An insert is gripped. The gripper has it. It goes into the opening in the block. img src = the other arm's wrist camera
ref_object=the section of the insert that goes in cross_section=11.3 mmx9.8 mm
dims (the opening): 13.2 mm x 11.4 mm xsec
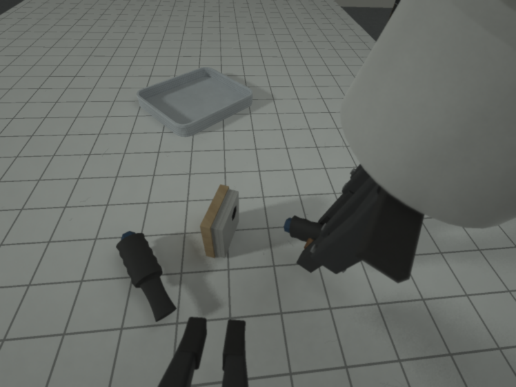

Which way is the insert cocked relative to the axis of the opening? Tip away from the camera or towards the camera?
away

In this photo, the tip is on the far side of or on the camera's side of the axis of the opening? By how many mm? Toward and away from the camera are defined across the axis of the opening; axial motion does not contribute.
Can't tell exactly from this view: probably between 10.0 mm to the camera's side and 7.0 mm to the far side. I'd look again from closer, or from another side.

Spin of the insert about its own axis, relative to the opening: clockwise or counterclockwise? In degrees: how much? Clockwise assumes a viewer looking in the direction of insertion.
Hard to tell from this view: somewhere between 24° clockwise and 8° counterclockwise. A closer look or another angle would help.

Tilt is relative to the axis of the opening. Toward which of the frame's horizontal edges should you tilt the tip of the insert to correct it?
Toward the bottom edge

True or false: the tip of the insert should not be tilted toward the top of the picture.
True
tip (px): (286, 224)
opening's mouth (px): (234, 213)
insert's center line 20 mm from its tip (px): (311, 232)
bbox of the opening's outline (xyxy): [231, 205, 236, 220]
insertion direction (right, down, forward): [-0.97, -0.22, 0.13]
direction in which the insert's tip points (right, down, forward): [-0.84, -0.25, 0.47]
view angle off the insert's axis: 70°
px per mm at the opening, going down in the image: 1.3

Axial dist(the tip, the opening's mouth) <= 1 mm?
no
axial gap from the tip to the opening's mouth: 42.2 mm
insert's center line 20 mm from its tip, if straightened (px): (312, 230)
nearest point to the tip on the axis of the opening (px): (286, 225)
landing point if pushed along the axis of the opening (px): (234, 211)
